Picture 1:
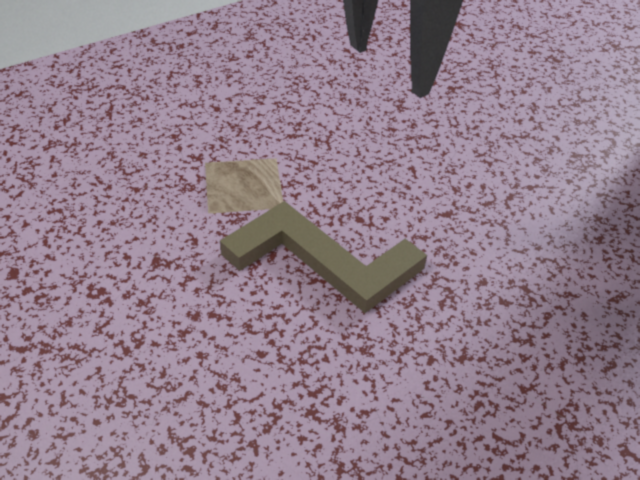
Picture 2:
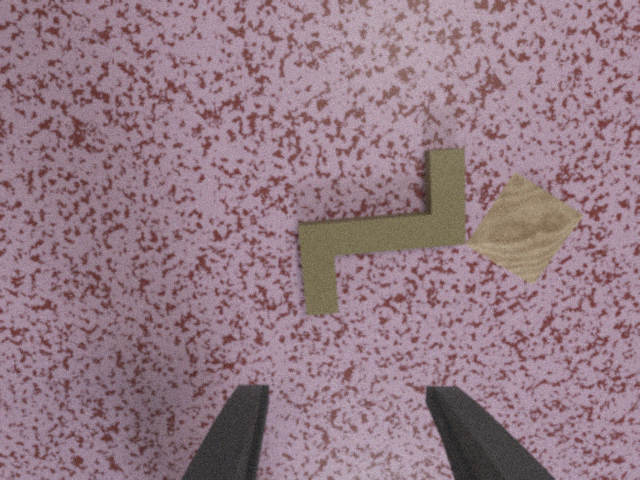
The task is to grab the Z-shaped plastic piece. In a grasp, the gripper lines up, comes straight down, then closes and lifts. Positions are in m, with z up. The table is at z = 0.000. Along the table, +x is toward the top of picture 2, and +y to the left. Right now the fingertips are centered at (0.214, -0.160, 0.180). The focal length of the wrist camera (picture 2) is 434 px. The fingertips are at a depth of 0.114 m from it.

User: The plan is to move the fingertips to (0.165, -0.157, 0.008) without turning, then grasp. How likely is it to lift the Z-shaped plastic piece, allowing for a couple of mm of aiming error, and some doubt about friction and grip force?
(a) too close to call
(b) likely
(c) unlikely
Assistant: a

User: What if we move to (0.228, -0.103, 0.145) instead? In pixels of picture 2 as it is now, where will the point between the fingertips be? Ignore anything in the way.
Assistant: (169, 299)

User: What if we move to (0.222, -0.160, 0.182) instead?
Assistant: (348, 371)

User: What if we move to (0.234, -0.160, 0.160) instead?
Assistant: (343, 295)

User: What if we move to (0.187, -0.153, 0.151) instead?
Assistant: (318, 418)
